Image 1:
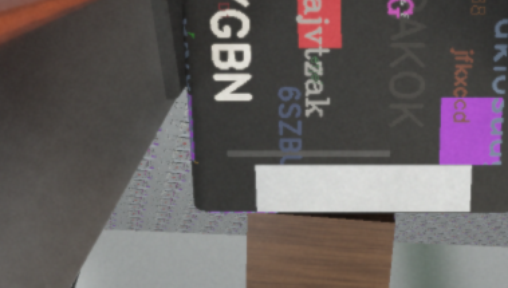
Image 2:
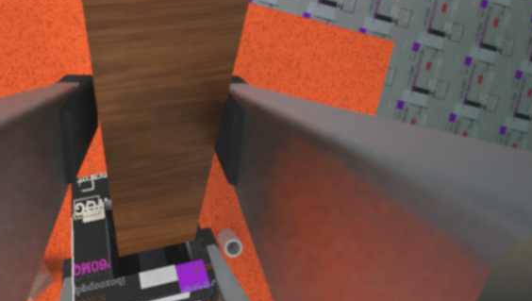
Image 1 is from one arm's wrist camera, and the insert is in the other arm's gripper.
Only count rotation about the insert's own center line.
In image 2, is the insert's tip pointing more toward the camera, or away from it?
Away
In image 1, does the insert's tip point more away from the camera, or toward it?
Toward
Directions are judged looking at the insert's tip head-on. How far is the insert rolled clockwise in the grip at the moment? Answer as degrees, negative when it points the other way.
13.0
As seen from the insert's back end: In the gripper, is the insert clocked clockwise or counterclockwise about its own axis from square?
Counterclockwise
